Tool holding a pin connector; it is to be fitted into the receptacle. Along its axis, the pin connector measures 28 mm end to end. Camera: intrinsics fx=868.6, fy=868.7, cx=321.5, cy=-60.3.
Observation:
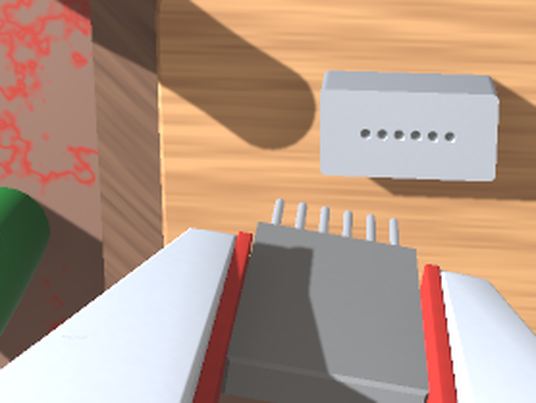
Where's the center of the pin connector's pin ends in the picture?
(336, 212)

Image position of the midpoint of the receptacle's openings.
(407, 135)

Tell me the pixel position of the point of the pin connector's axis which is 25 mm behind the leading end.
(325, 369)

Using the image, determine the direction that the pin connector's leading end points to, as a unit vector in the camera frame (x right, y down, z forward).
[0.05, -0.21, 0.98]

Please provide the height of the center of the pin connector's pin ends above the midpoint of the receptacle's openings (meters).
0.0357 m

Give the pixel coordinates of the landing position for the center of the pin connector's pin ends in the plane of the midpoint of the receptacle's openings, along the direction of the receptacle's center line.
(351, 91)

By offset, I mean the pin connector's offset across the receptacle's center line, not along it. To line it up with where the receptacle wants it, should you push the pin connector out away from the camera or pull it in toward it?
Push out

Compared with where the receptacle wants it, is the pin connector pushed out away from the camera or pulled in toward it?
Pulled in

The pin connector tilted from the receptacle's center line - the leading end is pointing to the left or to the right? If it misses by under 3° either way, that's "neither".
neither

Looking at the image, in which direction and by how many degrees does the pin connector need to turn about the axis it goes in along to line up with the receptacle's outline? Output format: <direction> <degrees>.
counterclockwise 9

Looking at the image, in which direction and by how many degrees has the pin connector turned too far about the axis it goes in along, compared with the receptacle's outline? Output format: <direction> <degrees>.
clockwise 9
